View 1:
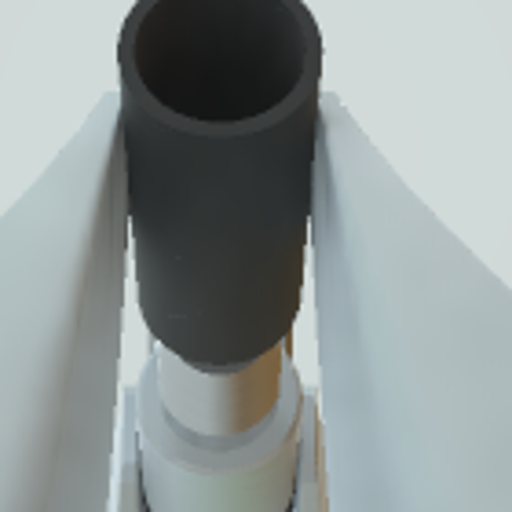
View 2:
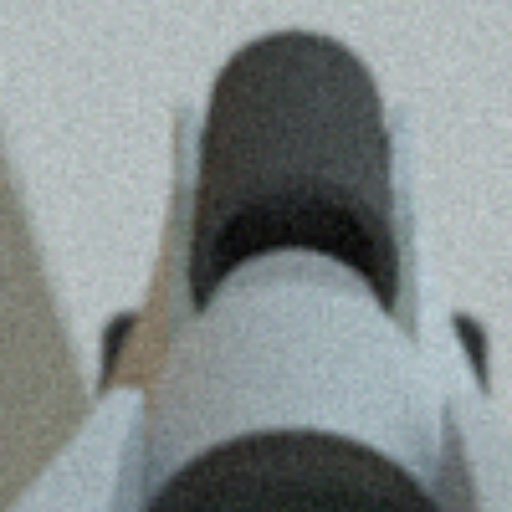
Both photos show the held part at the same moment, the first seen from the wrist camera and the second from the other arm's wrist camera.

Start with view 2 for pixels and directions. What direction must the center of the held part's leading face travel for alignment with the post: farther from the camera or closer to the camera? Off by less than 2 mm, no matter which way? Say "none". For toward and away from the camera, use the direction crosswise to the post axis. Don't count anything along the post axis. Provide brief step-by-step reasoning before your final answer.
Leading end at (293, 276), post at (293, 318)
Gap along the axis ≈ 8.2 mm
Pushed straight on, it lands at (293, 316)
Its miss has a component of 1.9 px closer to the camera
Scale that way ≈ 12.9 px/mm
Offset = 1.9 / 12.9 = 0.1 mm
Answer: none
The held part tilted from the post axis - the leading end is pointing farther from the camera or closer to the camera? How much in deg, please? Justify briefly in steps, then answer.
Leading end at (293, 276)
30 mm back along its center line: (294, 155)
If it were straight, that would be at (294, 156)
The difference has a component of 0.5 px closer to the camera
At about 11.16 px/mm, that's 0.5 / 11.16 = 0.0 mm
Its rear end leans asin(0.0 / 30) = 0° that way
Answer: 0°
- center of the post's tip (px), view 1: (219, 328)
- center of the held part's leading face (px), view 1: (219, 291)
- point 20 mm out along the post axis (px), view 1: (219, 234)
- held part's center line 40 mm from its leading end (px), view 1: (220, 61)
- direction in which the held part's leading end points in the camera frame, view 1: [-0.02, 0.52, 0.85]
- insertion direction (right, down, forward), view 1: [-0.02, 0.52, 0.85]
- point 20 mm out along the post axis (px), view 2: (294, 227)
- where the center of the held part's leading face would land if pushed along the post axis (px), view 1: (219, 327)
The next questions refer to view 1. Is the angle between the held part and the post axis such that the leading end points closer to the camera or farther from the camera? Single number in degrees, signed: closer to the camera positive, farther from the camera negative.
0
